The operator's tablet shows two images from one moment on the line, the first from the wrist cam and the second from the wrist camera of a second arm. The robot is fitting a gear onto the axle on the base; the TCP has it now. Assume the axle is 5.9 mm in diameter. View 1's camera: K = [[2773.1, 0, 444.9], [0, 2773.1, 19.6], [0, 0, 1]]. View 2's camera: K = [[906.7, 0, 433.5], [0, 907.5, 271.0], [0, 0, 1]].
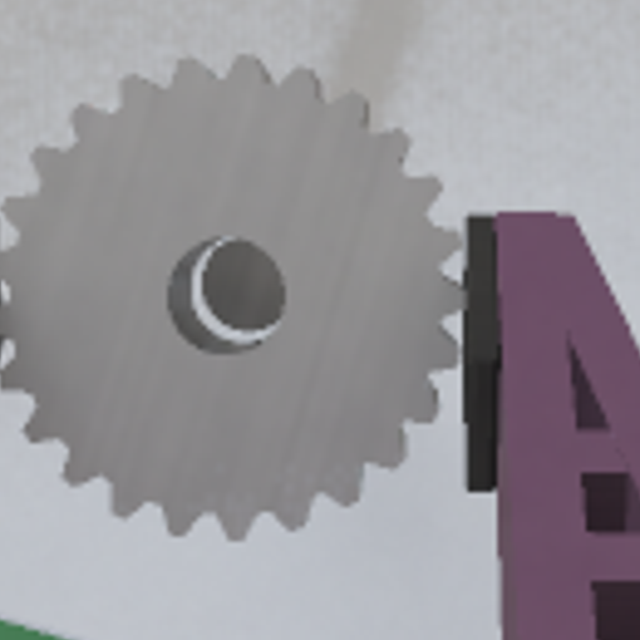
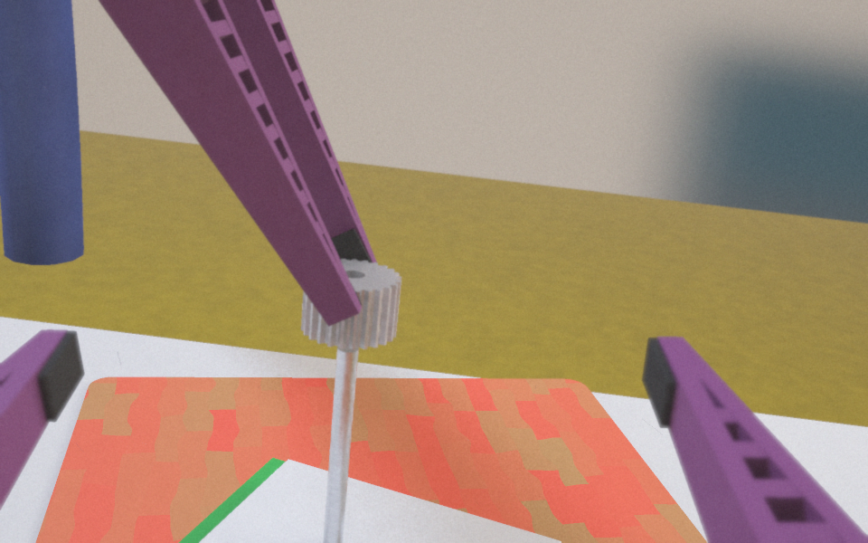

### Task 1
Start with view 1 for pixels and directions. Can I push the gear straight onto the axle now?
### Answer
Yes. It's lined up and straight, so guide it straight on.

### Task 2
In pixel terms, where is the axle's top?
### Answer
x=249, y=283

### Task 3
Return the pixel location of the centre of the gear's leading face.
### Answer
x=244, y=288

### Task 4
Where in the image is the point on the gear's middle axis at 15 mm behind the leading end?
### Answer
x=227, y=295

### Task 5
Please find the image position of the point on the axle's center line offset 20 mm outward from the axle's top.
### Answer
x=229, y=292

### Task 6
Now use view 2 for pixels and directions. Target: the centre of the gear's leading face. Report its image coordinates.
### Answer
x=348, y=329

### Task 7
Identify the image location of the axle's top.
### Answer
x=348, y=348

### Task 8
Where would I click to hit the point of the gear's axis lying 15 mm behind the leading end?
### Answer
x=352, y=278

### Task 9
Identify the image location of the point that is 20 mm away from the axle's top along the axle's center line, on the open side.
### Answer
x=353, y=279

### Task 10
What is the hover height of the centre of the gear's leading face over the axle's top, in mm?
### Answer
5 mm

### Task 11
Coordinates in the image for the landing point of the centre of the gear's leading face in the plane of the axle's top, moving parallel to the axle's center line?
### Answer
x=347, y=348

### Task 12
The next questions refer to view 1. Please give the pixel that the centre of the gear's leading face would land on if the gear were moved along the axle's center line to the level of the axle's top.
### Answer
x=249, y=286
